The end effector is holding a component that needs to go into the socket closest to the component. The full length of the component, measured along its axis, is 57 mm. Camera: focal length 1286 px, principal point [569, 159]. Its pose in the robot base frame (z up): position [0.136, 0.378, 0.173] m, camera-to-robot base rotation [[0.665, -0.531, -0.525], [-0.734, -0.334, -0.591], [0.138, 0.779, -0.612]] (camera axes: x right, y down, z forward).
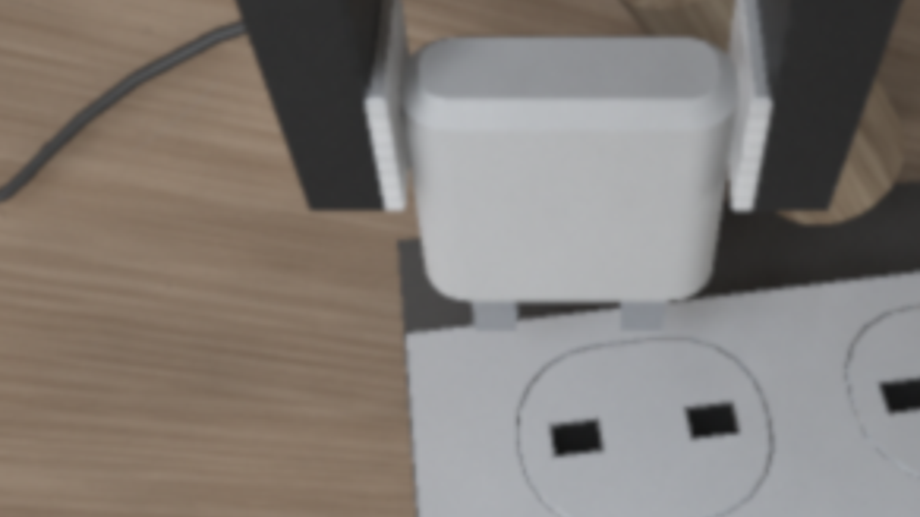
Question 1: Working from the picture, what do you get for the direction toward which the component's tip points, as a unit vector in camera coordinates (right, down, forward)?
[0.00, 0.62, 0.79]

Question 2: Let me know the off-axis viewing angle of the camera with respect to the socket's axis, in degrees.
27°

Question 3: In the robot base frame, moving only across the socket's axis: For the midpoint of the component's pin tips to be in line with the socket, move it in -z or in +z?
+z

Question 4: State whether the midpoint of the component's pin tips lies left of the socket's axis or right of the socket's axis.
left

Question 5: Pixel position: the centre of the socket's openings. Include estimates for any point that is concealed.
[644, 429]

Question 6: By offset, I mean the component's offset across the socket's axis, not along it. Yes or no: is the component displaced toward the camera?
No

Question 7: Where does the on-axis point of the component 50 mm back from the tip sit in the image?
[569, 107]

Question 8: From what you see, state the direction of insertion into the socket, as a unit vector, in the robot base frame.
[-0.74, -0.67, 0.00]

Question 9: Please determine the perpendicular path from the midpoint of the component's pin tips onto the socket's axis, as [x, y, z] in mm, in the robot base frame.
[7.2, -7.9, 10.6]

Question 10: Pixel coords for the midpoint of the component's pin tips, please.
[569, 320]

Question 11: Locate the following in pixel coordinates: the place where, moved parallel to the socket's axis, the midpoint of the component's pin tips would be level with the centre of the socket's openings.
[569, 378]

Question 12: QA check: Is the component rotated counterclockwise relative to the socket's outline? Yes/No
No

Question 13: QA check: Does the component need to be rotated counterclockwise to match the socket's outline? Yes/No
Yes
